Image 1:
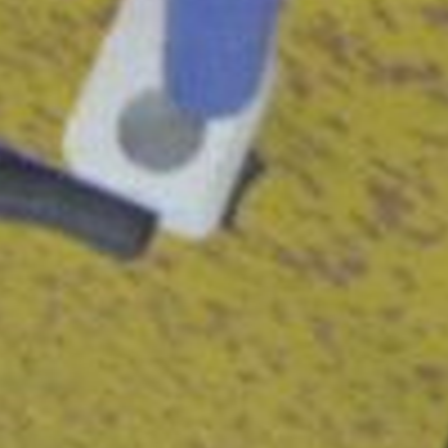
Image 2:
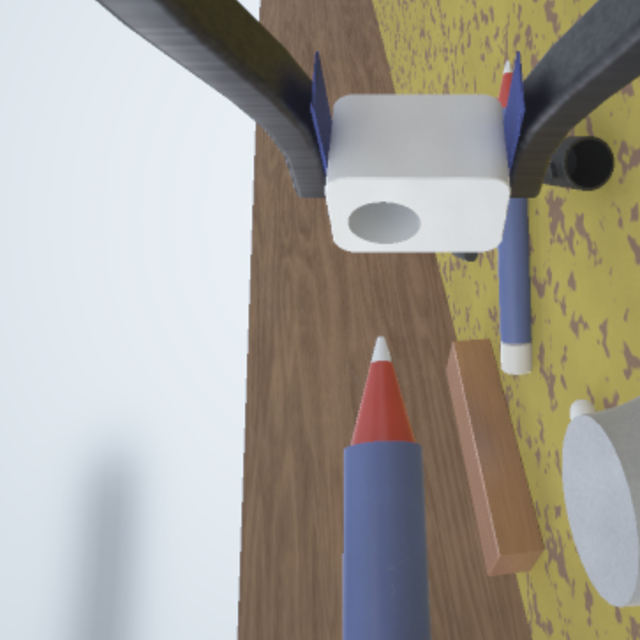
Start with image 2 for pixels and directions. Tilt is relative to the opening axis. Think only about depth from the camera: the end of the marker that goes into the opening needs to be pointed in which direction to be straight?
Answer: Away from the camera
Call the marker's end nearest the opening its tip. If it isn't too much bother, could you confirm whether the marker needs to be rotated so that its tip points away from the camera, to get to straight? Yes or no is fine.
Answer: Yes
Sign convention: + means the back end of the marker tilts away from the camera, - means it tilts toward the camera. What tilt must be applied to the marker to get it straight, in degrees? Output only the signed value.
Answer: -6.0
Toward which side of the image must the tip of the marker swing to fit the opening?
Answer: Right
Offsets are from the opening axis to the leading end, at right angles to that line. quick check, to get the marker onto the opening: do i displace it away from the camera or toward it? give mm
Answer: toward the camera, 10 mm
